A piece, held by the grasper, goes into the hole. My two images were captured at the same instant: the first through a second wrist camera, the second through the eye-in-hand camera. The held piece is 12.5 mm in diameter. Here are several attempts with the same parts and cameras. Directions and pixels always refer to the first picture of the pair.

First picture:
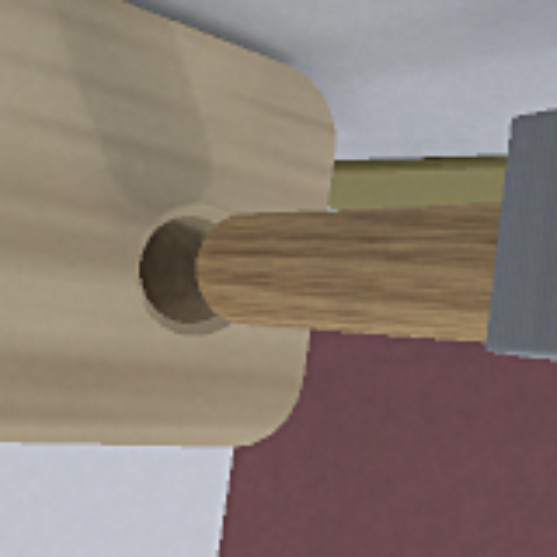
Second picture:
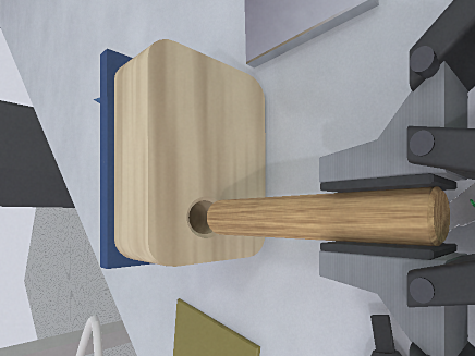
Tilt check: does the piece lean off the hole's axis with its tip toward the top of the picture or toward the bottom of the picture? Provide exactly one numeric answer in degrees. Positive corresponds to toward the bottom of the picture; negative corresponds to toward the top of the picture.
0
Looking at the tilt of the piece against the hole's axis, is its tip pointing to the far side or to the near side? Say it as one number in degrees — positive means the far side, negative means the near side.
0
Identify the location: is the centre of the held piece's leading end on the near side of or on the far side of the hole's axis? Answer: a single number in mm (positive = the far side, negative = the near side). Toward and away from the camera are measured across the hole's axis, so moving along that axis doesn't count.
0.0
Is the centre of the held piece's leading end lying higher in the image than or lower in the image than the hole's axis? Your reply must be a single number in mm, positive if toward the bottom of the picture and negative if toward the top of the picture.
-0.2
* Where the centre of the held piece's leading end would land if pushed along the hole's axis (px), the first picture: (198, 268)

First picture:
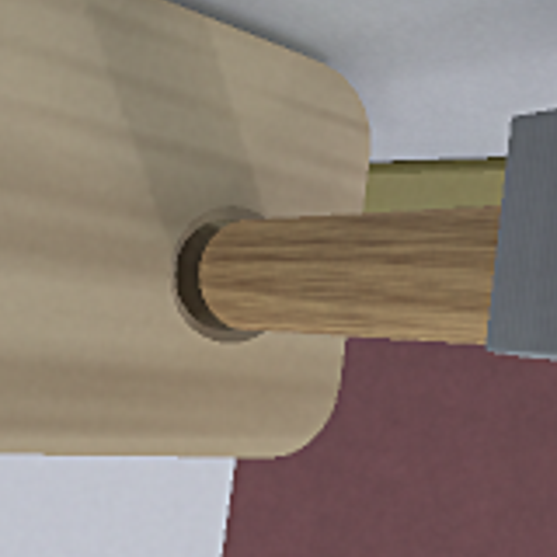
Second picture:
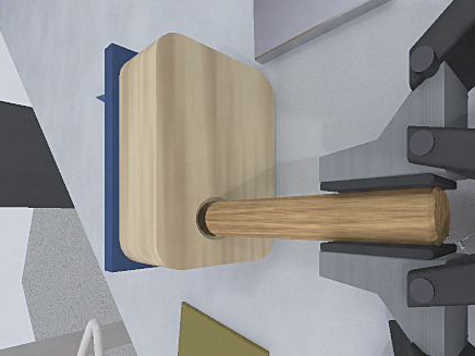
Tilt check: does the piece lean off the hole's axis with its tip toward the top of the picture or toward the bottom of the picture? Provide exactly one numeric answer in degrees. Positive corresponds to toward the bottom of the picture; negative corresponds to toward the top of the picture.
0
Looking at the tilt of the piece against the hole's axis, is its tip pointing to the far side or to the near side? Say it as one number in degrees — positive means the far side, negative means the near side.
0
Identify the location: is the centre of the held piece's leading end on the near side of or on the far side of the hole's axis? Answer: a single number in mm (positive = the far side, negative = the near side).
0.0
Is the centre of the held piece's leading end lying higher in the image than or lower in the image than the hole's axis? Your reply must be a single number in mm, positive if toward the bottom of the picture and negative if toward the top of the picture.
0.0
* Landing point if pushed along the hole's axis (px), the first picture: (234, 274)

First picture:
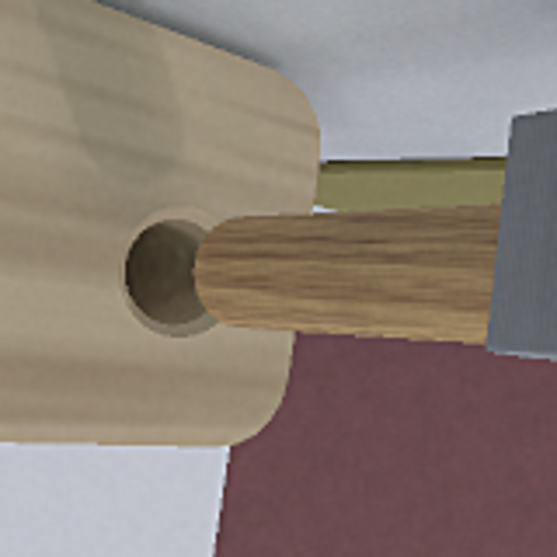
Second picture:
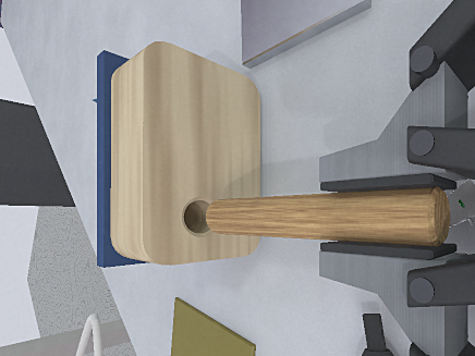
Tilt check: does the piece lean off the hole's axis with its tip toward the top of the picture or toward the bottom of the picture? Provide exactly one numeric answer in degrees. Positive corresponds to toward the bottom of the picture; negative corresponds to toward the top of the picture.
0
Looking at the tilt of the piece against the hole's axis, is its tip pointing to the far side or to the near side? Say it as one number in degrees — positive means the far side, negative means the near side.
0
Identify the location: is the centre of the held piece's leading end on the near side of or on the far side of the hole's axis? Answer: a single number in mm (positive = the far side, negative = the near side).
-0.1
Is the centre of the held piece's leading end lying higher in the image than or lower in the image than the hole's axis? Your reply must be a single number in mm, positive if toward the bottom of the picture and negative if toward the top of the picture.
-0.1
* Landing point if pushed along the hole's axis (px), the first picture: (182, 270)

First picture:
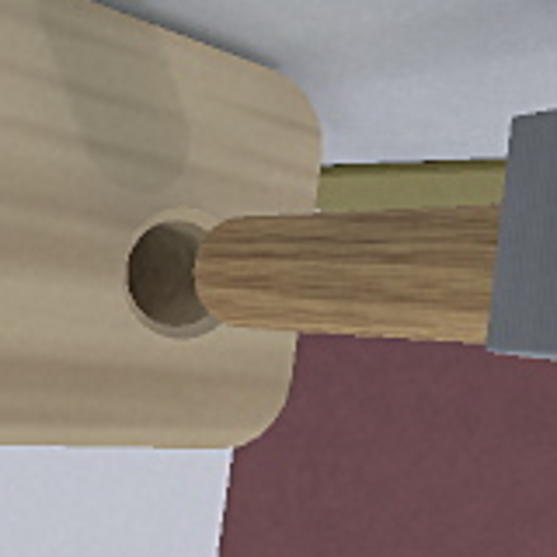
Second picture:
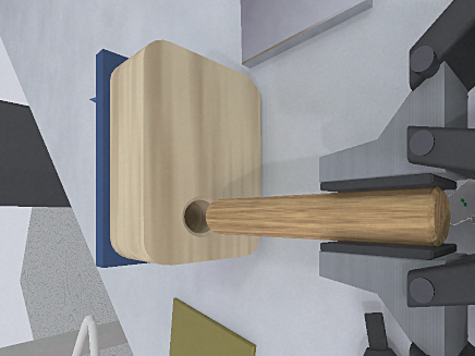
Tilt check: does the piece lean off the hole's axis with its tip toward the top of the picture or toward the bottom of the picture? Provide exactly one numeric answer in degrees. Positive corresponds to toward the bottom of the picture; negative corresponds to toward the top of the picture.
0
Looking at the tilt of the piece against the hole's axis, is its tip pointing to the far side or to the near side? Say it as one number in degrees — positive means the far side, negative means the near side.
0
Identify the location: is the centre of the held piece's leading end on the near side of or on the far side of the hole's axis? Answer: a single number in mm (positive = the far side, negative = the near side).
0.0
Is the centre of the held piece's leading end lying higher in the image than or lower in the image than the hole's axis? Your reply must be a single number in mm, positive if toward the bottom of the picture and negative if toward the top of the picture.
-0.2
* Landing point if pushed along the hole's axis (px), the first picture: (185, 272)

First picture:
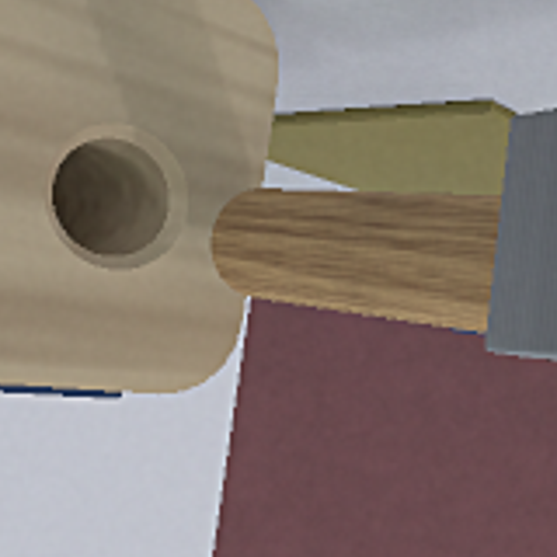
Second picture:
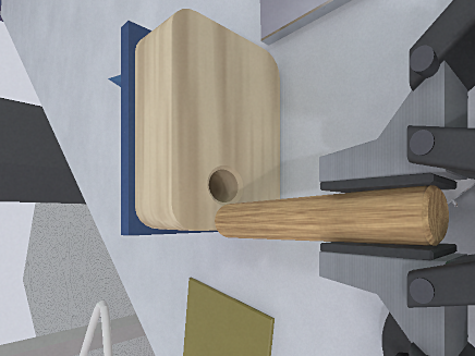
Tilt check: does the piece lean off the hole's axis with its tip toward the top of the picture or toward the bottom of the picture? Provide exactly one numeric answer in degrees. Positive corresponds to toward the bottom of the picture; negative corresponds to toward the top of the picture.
-4
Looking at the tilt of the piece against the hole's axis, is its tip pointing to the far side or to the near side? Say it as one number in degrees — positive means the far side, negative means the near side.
2
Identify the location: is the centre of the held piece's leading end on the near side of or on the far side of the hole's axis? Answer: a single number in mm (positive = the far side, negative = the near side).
12.4
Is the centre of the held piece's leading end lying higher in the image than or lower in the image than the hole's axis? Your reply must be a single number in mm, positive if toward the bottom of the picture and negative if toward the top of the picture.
5.8
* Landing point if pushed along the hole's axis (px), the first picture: (227, 243)

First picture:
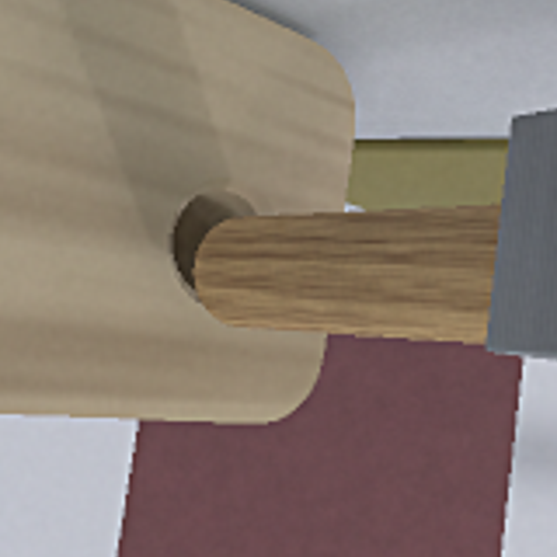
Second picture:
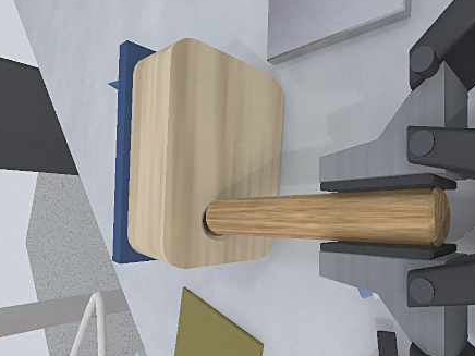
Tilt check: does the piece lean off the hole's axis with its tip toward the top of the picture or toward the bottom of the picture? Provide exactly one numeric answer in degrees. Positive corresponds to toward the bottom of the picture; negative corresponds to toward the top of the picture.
1
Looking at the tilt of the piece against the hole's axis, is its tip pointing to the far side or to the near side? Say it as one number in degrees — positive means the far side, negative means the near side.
5
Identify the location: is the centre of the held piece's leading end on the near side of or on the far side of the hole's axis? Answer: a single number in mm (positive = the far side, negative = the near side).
-2.2
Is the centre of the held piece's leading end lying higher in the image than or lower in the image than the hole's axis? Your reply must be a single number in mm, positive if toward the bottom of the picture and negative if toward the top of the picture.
3.2
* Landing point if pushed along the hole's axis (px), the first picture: (211, 271)
